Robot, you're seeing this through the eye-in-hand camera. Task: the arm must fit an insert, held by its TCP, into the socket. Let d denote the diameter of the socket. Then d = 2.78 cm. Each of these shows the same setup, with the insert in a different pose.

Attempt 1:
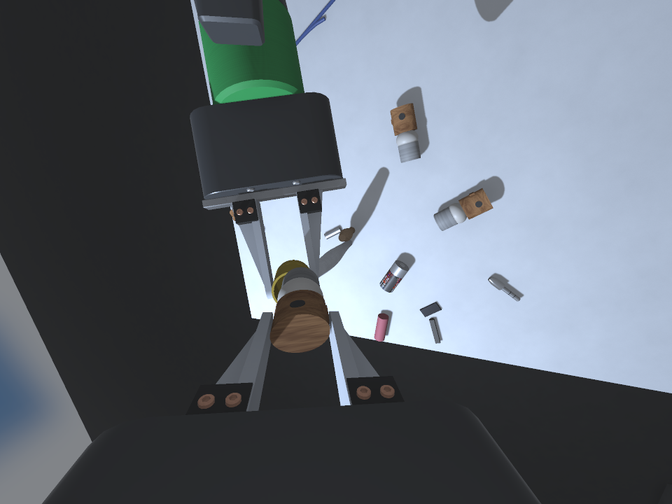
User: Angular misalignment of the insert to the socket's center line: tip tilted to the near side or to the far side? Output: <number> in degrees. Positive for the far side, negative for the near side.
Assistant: 0
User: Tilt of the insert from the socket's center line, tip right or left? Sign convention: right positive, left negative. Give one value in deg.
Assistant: 0
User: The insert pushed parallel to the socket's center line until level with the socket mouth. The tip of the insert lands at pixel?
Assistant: (301, 283)
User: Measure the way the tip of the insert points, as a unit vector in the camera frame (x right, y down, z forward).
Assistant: [-0.12, -0.25, 0.96]

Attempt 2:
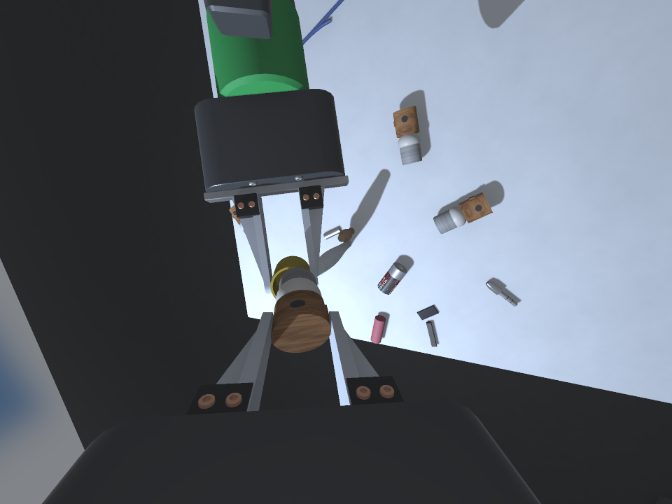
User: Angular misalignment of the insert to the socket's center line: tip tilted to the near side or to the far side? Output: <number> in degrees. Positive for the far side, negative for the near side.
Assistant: 0
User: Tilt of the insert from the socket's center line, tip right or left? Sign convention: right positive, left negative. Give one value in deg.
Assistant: -2
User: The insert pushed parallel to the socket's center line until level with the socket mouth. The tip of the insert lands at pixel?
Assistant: (298, 283)
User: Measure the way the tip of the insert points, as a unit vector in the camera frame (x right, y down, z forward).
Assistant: [-0.16, -0.25, 0.96]

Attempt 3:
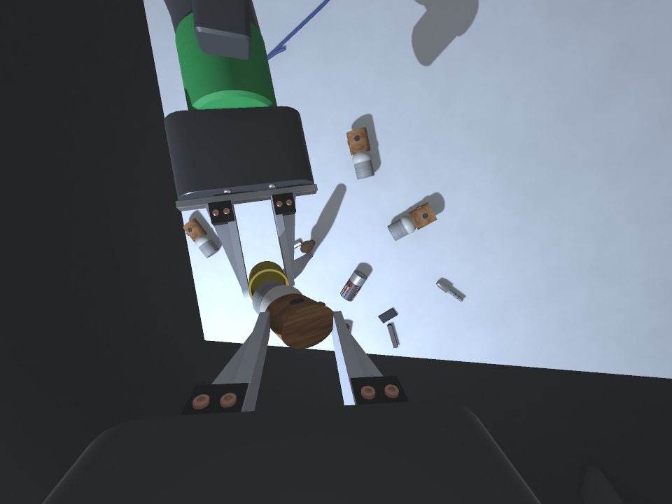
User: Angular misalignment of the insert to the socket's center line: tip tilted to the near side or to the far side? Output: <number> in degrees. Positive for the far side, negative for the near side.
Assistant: +4
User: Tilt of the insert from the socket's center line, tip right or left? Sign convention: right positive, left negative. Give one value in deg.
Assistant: -13
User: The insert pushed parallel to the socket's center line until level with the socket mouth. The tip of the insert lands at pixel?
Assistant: (269, 293)
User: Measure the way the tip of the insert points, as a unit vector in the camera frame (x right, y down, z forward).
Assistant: [-0.49, -0.05, 0.87]

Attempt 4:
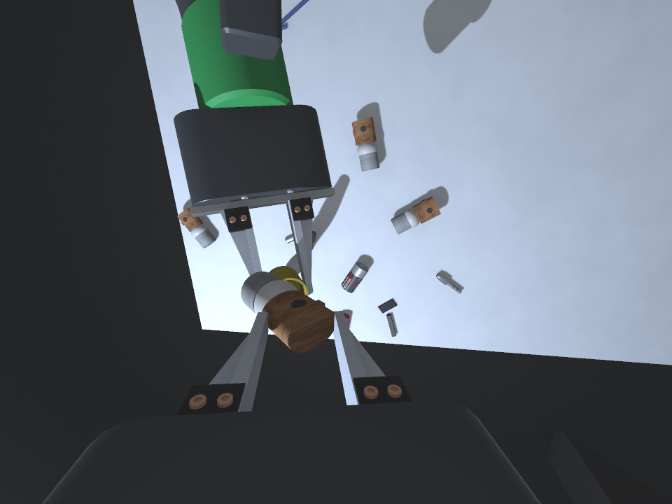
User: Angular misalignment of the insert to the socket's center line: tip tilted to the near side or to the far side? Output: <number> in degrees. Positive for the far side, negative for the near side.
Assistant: -5
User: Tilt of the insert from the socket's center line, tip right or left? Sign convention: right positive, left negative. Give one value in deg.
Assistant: -18
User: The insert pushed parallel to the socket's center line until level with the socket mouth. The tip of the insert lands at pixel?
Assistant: (258, 286)
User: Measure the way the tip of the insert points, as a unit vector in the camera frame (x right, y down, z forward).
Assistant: [-0.62, -0.20, 0.76]

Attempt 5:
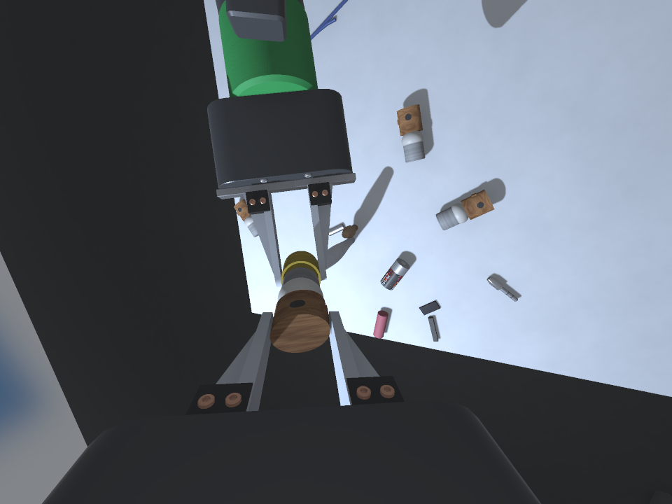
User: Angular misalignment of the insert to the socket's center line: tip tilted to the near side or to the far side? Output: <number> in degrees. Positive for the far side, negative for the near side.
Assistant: 0
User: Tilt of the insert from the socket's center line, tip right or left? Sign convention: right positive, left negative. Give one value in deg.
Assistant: 0
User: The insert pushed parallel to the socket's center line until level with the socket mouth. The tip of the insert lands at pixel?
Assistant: (301, 279)
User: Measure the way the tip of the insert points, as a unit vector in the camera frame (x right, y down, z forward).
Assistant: [-0.12, -0.25, 0.96]

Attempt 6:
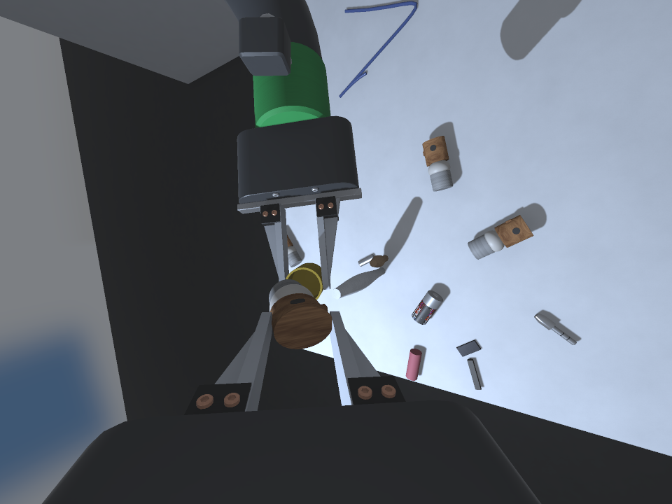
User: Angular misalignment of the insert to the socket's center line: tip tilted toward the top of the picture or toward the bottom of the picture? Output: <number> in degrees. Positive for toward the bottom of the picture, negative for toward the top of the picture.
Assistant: +1
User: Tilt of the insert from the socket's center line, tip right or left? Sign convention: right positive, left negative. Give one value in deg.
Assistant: -21
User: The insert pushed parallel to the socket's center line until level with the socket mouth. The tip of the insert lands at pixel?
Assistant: (292, 292)
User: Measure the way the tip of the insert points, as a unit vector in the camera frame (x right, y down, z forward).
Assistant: [-0.29, -0.07, 0.95]

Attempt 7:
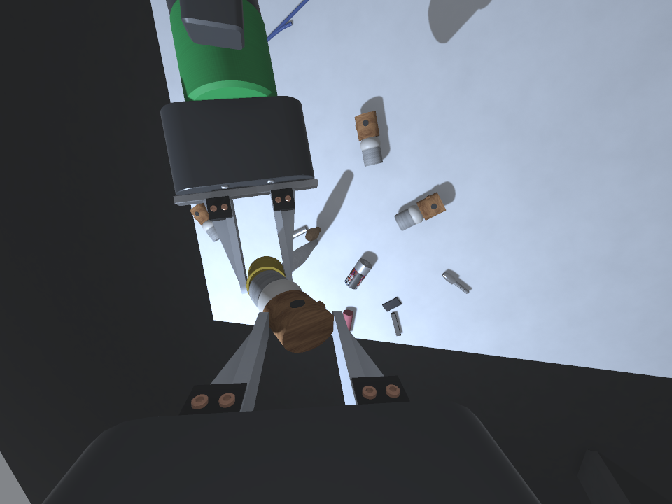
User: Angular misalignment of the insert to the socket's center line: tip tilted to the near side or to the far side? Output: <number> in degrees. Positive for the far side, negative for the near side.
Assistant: 0
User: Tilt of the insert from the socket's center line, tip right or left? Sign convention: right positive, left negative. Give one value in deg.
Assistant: -17
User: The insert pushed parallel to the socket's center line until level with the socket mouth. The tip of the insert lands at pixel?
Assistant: (267, 280)
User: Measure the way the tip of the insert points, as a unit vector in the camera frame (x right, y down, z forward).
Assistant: [-0.52, -0.22, 0.83]
